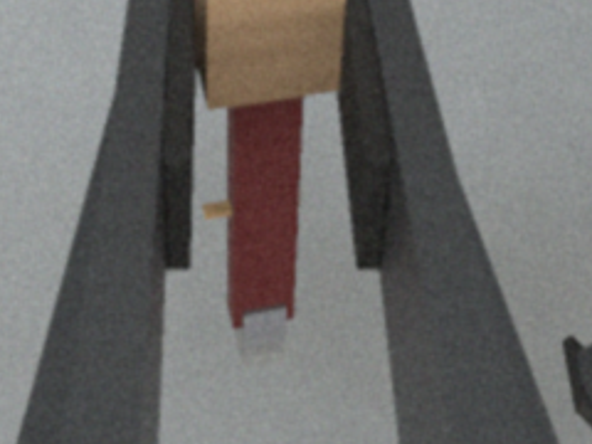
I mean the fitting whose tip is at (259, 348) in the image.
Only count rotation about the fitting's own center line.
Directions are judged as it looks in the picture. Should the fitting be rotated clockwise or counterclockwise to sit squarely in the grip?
Clockwise
